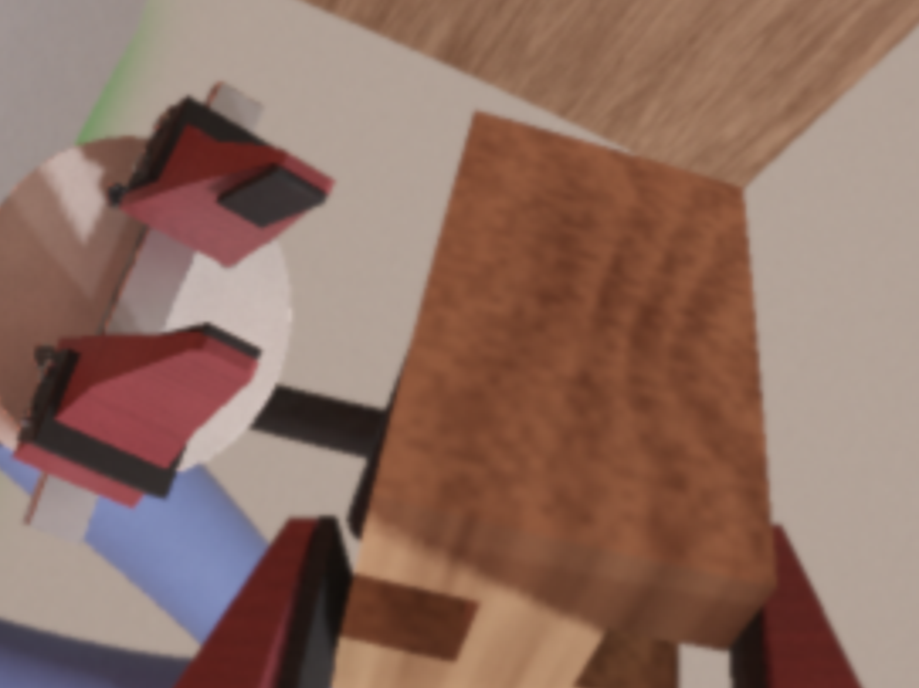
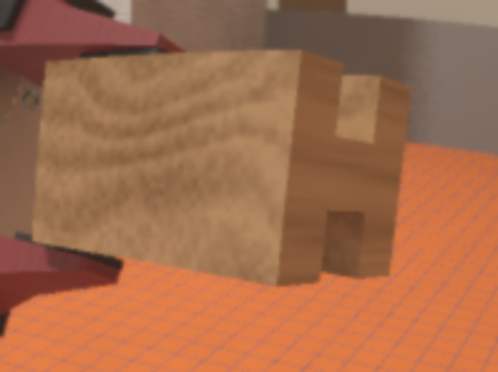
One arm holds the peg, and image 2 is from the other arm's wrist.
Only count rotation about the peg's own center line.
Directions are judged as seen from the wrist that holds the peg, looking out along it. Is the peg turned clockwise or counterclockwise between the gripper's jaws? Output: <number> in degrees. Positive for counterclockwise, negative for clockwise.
-18

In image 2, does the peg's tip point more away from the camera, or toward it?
toward
